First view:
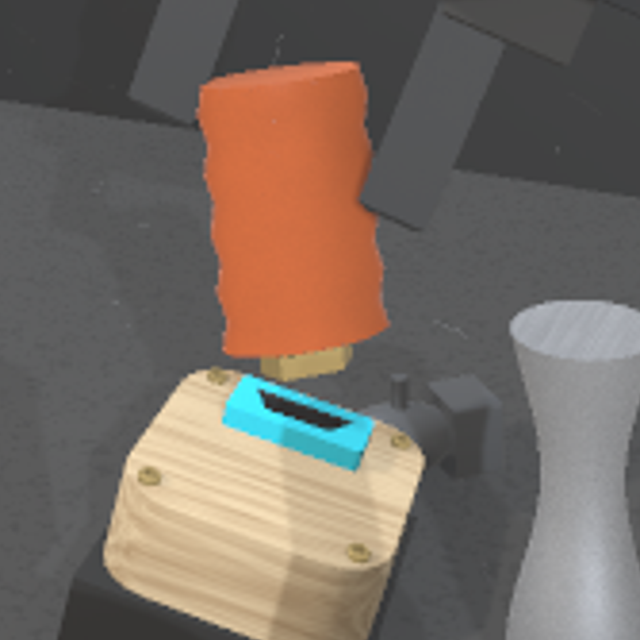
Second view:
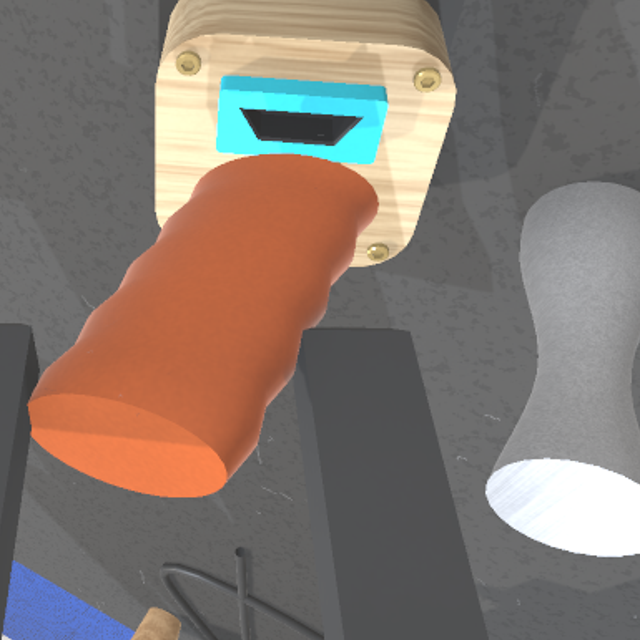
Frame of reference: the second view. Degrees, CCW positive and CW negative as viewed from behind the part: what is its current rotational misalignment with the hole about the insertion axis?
26.8°

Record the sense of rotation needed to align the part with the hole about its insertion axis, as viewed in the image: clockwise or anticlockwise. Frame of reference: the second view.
clockwise

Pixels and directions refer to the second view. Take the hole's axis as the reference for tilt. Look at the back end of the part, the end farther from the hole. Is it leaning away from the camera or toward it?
Toward it

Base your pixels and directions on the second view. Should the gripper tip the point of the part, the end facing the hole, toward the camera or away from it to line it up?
Toward the camera

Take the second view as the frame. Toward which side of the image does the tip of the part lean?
Right

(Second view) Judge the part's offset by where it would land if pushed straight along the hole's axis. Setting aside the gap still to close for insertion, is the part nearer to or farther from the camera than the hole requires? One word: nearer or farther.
farther
